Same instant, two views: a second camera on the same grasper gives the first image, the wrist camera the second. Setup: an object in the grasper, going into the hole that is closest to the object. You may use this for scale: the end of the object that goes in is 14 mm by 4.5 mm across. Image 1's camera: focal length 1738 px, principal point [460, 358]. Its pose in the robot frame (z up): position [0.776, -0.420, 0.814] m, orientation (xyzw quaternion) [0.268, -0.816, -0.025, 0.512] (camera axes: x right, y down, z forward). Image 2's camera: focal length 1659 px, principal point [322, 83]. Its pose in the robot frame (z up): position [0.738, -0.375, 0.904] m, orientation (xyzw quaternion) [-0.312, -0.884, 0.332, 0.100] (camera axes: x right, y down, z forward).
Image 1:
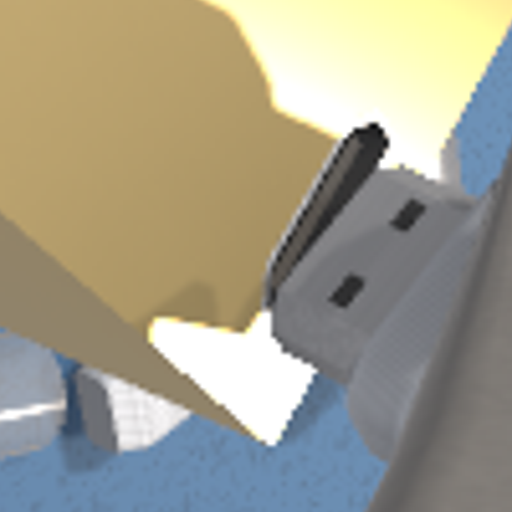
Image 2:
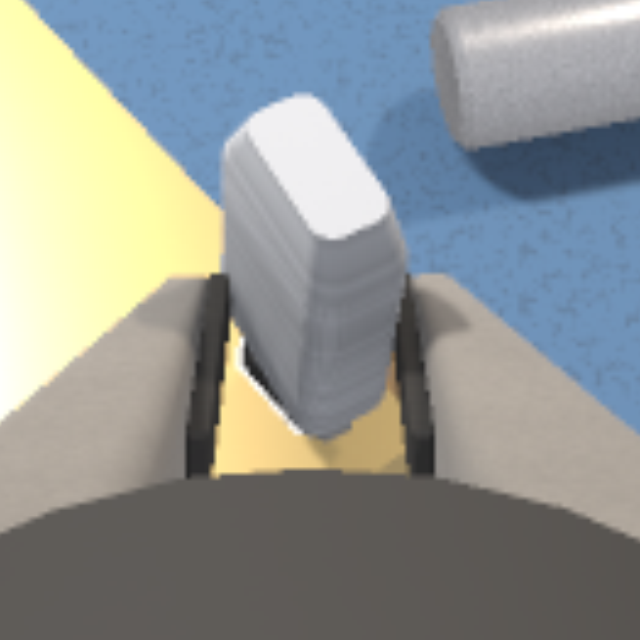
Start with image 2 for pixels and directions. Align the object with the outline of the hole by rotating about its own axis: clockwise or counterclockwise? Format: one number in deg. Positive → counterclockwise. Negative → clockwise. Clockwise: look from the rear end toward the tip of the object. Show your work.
Across its tip, its midline runs from [278, 395] to [316, 377]
Matched to the hole, that would run from [279, 398] to [314, 374]
So it's rolled about 8° clockwise
Final answer: 8
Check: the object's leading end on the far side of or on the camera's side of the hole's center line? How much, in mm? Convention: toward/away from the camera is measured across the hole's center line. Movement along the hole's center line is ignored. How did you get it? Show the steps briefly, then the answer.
Image 2: tip at [297, 386], hole at [287, 384]
Image 1: tip at [335, 247], hole at [325, 215]
Let g be the gap along the axis, d the offset away from image 2's camera, and s the offset to the right in image 2
s ≈ 1.0 mm
In image 2 it looks -0.3 mm out along the axis: 0.51 g + 0.86 d = -0.3
In image 1 it looks 1.3 mm out along the axis: 0.83 g + 0.44 d + 0.35 s = 1.3
Solving: g = 1.9 mm, d = -1.5 mm
Final answer: camera's side, 1.5 mm
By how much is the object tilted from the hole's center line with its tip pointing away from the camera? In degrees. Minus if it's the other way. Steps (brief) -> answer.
Tip at [297, 386]
30 mm back along its center line: [311, 228]
If it were straight, that would be at [283, 214]
The difference has a component of 15.5 px towards the camera
At about 9.14 px/mm, that's 15.5 / 9.14 = 1.7 mm
Its rear end leans asin(1.7 / 30) = 3° that way, so its tip points away from the camera
Final answer: 3
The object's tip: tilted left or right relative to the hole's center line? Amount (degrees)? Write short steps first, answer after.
Tip at [297, 386]
30 mm back along its center line: [311, 228]
If it were straight, that would be at [283, 214]
The difference has a component of 26.5 px right
At about 11.25 px/mm, that's 26.5 / 11.25 = 2.4 mm
Its rear end leans asin(2.4 / 30) = 5° that way, so its tip points left
Final answer: left, 5°
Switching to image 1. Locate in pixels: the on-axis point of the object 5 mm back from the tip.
[397, 278]
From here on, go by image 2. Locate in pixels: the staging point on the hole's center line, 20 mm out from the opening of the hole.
[278, 276]
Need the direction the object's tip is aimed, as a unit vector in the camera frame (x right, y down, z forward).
[-0.05, 0.61, 0.79]
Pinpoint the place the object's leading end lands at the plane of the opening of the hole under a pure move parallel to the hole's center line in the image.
[298, 395]
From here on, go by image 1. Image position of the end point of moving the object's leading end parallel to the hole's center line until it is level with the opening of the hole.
[312, 239]
